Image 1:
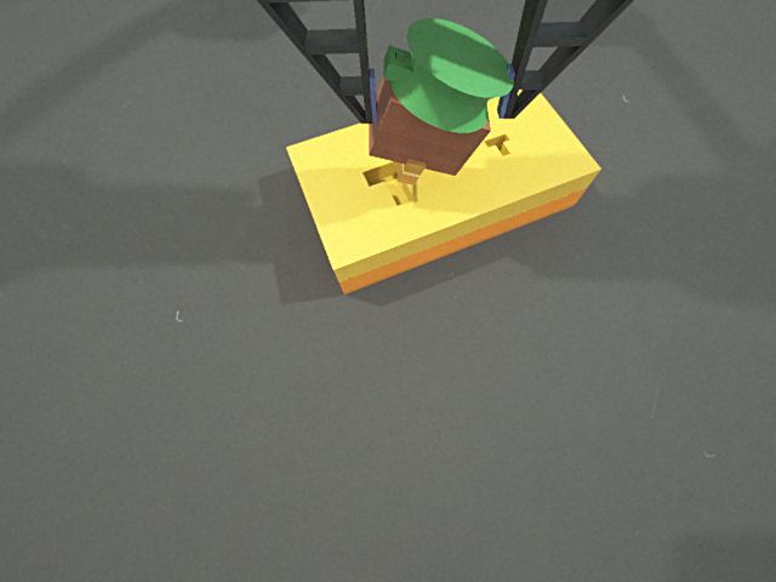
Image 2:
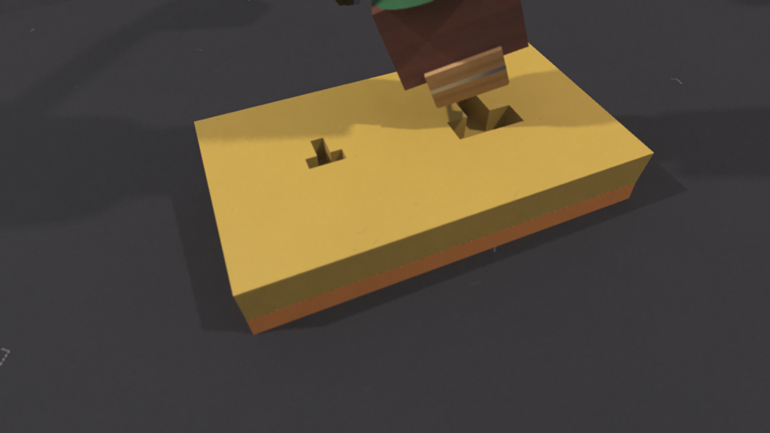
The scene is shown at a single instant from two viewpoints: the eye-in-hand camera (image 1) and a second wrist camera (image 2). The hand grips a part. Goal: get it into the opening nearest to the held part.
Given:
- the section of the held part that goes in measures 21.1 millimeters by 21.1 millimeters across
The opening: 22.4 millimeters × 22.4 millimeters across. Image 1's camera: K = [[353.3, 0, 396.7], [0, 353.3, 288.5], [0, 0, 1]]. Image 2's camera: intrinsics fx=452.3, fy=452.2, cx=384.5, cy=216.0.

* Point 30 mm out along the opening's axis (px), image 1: [393, 127]
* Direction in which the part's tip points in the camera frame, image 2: [0.38, 0.59, 0.72]

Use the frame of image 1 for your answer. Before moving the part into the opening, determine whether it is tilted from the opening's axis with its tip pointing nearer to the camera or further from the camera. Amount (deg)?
1° further

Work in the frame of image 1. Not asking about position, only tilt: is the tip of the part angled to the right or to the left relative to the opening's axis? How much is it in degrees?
22° left
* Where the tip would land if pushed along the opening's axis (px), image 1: [404, 182]
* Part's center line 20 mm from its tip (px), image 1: [425, 124]
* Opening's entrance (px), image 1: [395, 183]
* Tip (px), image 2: [467, 76]
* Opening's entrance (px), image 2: [474, 108]
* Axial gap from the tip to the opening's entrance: 12 mm
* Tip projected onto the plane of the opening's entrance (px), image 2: [462, 109]
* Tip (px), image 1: [404, 162]
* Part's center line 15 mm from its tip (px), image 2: [454, 32]

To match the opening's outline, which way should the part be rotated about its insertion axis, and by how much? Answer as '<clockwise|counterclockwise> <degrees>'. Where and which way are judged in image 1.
counterclockwise 21

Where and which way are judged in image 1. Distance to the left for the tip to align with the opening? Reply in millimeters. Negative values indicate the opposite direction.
+4

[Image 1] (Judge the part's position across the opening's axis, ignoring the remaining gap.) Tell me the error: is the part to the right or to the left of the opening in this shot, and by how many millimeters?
To the right, 4 millimeters
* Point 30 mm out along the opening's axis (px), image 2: [490, 17]
